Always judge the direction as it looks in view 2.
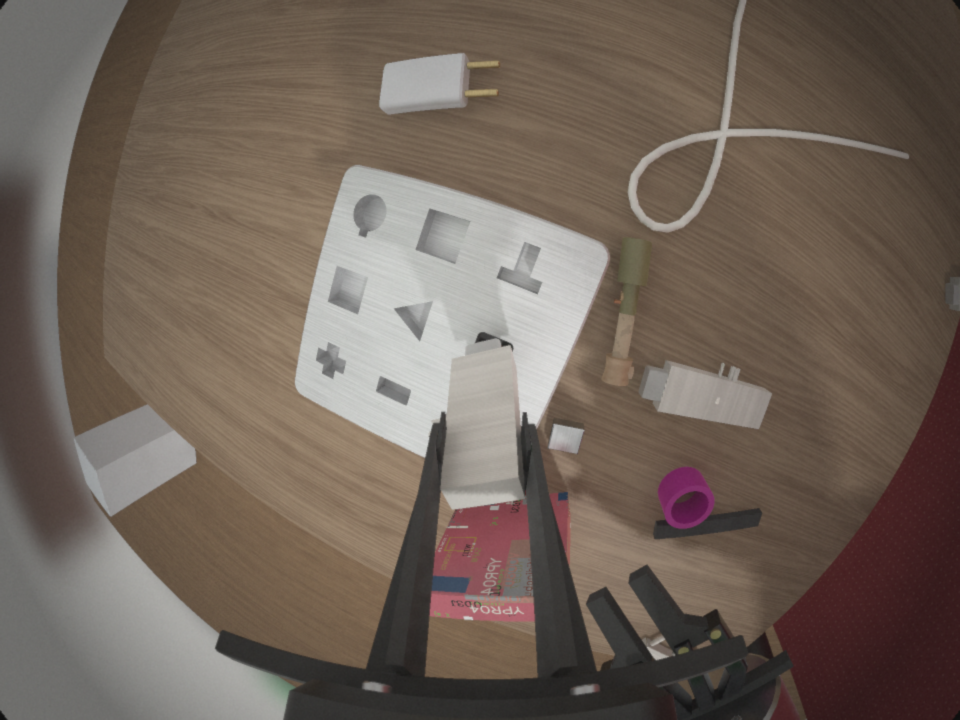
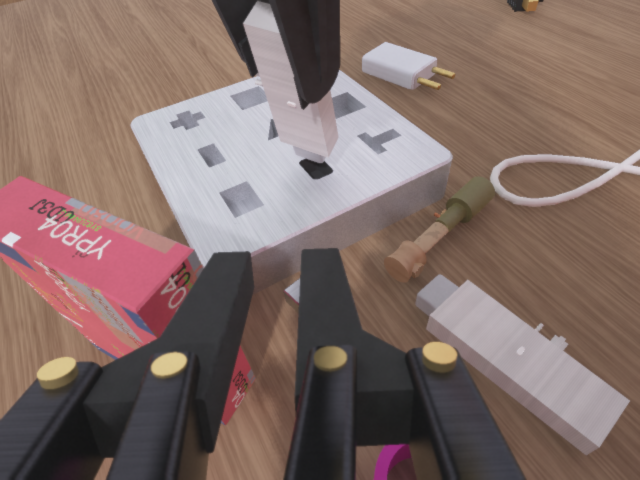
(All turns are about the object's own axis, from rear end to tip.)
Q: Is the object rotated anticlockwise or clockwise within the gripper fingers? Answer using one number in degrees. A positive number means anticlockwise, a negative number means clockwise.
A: 15
